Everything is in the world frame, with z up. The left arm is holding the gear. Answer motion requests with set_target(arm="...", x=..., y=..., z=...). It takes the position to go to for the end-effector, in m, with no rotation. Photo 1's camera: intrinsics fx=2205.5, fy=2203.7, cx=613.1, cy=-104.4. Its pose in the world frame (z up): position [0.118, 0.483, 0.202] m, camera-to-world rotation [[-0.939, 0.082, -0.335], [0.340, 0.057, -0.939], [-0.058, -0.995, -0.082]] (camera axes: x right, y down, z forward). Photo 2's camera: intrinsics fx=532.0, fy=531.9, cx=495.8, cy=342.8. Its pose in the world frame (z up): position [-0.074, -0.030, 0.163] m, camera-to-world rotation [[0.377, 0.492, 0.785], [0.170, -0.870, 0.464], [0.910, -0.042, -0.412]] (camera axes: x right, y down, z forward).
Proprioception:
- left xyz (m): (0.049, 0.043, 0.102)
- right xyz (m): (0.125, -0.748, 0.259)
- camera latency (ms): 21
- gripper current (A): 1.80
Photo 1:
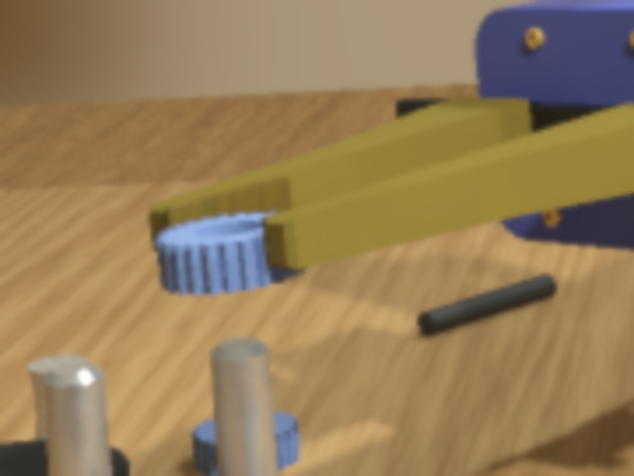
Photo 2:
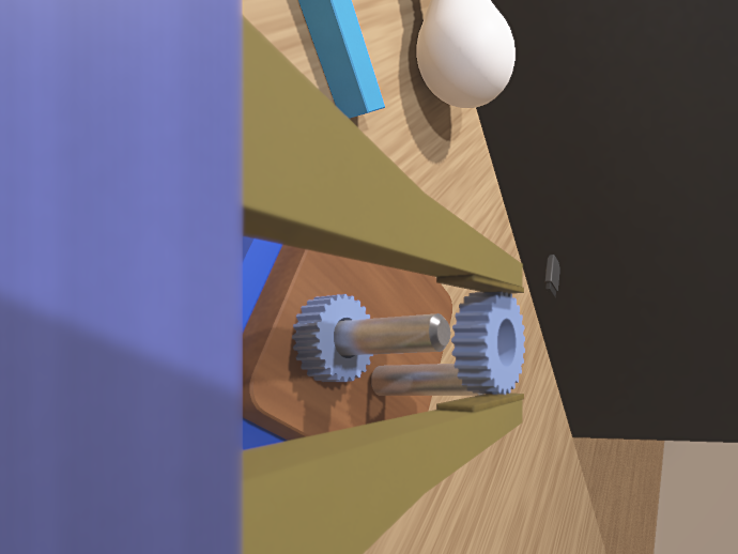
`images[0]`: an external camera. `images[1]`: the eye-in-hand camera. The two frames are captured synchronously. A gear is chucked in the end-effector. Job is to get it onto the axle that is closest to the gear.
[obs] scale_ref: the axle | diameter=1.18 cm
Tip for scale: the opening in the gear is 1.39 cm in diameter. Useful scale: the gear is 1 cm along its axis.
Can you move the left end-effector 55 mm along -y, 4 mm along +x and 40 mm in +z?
set_target(arm="left", x=0.053, y=-0.012, z=0.142)
